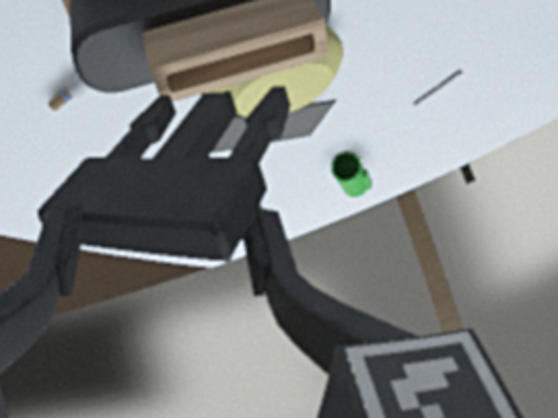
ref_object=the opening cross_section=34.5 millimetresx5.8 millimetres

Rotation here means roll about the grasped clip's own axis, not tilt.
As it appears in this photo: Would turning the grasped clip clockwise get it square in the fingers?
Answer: yes
